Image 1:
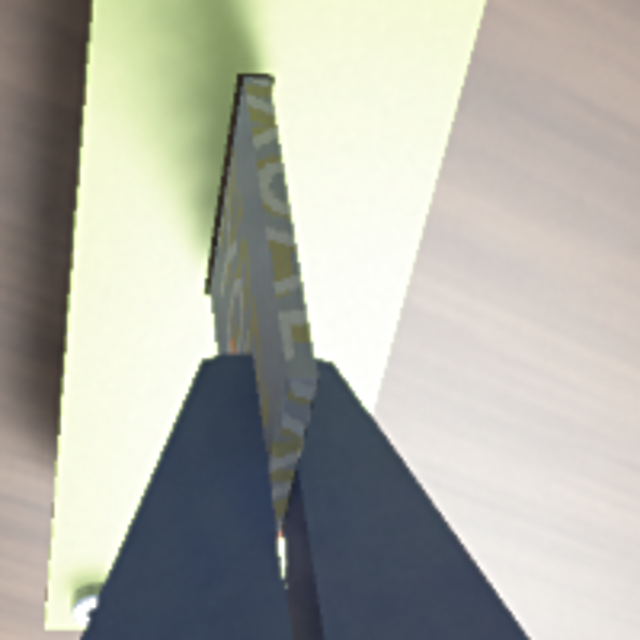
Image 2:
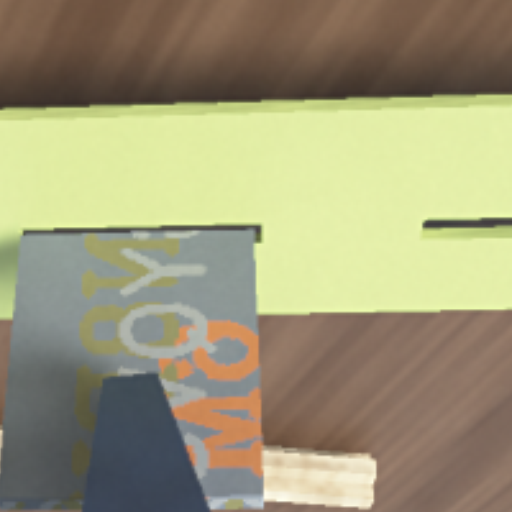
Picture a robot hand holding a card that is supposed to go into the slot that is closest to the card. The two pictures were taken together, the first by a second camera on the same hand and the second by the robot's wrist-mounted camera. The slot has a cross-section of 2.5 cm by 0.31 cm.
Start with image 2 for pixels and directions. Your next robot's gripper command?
It's lined up and straight, so slide it straight in.
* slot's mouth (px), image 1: [237, 191]
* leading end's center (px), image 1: [237, 189]
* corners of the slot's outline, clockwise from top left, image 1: [237, 72], [276, 74], [237, 296], [202, 295]
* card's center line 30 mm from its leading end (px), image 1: [275, 470]
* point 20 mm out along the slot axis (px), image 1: [260, 369]
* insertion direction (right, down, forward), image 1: [-0.10, -0.73, 0.67]
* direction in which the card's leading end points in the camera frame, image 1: [-0.10, -0.73, 0.67]
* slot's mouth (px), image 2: [141, 236]
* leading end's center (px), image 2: [137, 237]
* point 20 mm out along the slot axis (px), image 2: [136, 394]
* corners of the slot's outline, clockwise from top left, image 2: [19, 229], [262, 223], [262, 243], [22, 249]
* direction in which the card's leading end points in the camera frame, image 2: [0.03, -0.81, 0.59]
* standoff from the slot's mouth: 0.2 mm
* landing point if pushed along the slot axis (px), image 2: [137, 236]
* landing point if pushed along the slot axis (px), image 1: [237, 188]
